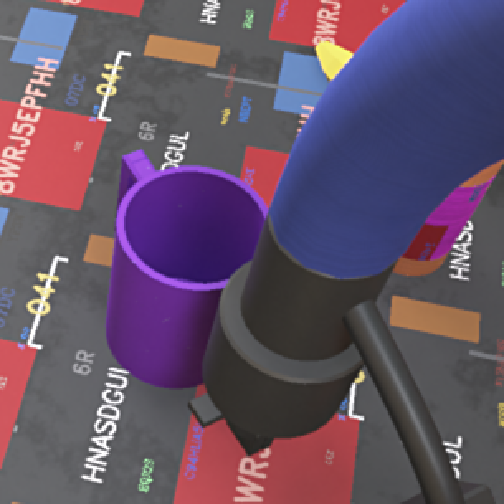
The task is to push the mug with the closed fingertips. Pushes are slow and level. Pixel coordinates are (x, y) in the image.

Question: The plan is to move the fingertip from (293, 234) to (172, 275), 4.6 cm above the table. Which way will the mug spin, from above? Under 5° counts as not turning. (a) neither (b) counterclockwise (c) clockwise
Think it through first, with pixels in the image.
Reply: In the image, it goes mostly left.
The center of mass is at (175, 280). Projected to the push's height, it's at (176, 276).
The push's line passes through the center of mass.
Pushing left, through the center of mass, slides it with almost no turn.
Answer: a
